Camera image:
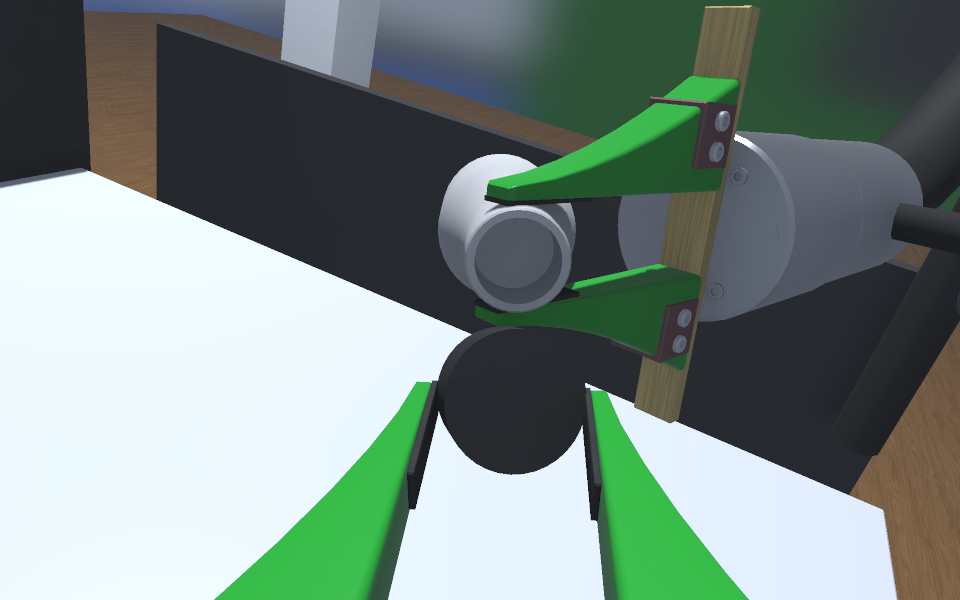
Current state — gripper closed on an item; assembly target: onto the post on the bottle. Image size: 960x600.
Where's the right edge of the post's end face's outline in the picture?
(568, 250)
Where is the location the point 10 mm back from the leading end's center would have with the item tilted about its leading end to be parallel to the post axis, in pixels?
(505, 412)
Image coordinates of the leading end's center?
(502, 392)
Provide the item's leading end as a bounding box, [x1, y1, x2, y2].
[436, 326, 566, 458]
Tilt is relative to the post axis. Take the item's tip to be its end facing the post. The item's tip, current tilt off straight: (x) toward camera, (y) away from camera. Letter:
y
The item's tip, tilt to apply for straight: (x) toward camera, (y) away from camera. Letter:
x
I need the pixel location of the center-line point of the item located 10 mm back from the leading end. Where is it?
(512, 399)
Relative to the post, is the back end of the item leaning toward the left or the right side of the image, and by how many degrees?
Toward the right side, 12 degrees
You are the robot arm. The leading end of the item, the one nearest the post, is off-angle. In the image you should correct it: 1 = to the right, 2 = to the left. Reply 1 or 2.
1
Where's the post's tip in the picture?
(518, 261)
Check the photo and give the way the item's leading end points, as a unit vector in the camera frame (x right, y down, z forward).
[-0.18, -0.01, 0.98]
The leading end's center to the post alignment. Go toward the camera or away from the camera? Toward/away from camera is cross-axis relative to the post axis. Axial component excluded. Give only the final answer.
toward
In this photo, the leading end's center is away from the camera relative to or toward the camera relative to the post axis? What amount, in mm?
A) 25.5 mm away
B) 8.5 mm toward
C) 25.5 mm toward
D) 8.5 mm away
A
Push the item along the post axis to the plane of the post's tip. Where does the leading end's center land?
(501, 383)
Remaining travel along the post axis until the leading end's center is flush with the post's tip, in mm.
Hard to tell when looking along the axis: about 0 to 11 mm. A look from the side would settle it.
